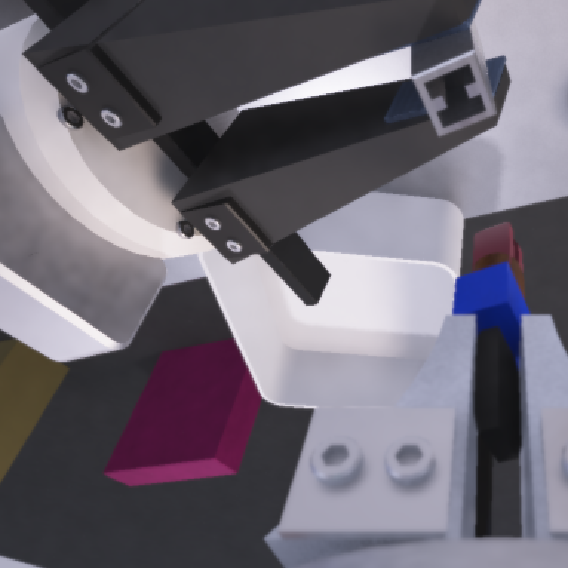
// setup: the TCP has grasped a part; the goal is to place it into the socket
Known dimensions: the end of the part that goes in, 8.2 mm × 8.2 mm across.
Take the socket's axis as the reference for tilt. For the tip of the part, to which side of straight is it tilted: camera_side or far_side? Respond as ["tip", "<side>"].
["tip", "far_side"]
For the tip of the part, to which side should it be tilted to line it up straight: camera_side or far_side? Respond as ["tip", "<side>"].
["tip", "camera_side"]
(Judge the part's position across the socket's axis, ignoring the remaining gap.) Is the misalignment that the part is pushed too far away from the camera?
Yes
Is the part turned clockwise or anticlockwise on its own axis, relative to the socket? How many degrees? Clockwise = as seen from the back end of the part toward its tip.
Anticlockwise, 2°
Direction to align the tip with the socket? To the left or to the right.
Left
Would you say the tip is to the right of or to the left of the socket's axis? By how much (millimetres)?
Right, 4.4 mm
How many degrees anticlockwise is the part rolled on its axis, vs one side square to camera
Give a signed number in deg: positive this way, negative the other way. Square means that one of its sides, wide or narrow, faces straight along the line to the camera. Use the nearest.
21
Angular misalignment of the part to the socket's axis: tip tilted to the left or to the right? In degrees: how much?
Right, 6°
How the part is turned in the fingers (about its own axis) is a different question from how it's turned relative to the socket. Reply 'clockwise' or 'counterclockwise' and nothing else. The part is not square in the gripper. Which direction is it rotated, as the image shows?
counterclockwise
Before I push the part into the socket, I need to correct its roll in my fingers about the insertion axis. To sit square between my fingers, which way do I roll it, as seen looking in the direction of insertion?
Clockwise
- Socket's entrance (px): (455, 97)
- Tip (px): (498, 235)
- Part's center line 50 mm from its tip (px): (498, 407)
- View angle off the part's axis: 32°
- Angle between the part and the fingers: 0°
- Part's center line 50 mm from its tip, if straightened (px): (530, 421)
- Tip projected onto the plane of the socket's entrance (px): (495, 215)
